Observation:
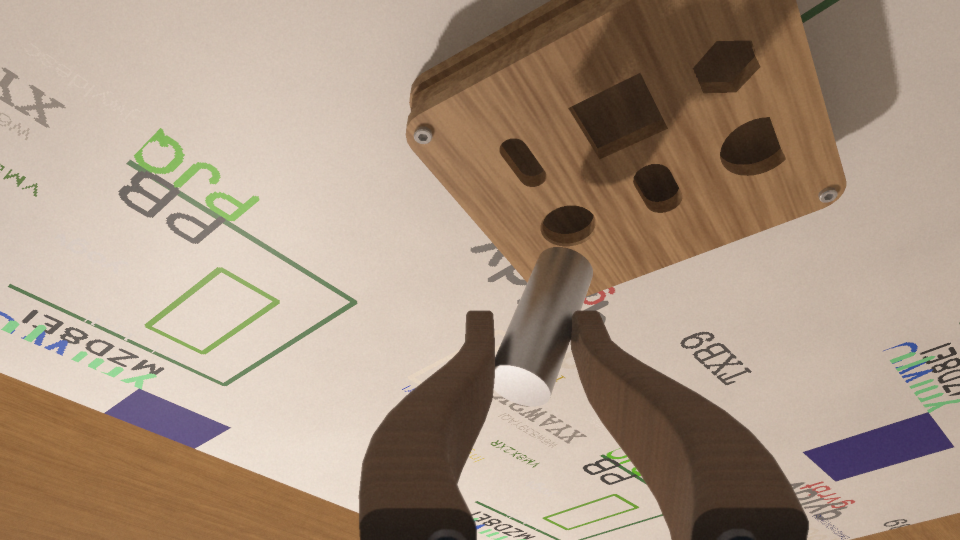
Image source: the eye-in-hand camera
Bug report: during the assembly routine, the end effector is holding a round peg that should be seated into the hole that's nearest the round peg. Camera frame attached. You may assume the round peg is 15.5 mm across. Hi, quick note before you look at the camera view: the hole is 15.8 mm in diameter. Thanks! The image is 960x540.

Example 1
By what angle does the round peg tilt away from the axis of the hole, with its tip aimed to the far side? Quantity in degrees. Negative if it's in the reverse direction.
+4

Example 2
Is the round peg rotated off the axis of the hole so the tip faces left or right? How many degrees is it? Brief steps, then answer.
Tip at [565, 268]
30 mm back along its center line: [531, 354]
If it were straight, that would be at [575, 360]
The difference has a component of 43.6 px left
At about 4.16 px/mm, that's 43.6 / 4.16 = 10.5 mm
Its back end leans asin(10.5 / 30) = 20° that way, so its tip points right
Answer: right, 20°

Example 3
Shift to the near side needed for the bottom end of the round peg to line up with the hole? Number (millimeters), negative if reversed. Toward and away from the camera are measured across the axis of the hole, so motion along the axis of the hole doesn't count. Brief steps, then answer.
Tip at [565, 268], hole at [569, 226]
Gap along the axis ≈ 21.0 mm
Pushed straight in, it lands at [558, 214]
Its miss has a component of 13.5 px to the near side
Scale that way ≈ 2.44 px/mm
Offset = 13.5 / 2.44 = 5.5 mm
Answer: -5.5

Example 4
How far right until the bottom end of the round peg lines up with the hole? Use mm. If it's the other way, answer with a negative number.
+2.6

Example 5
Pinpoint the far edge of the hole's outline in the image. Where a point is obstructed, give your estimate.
[571, 244]

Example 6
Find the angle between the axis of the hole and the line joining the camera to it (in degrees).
45°

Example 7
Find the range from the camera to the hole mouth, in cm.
20.3 cm

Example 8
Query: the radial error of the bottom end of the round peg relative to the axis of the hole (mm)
6.1 mm
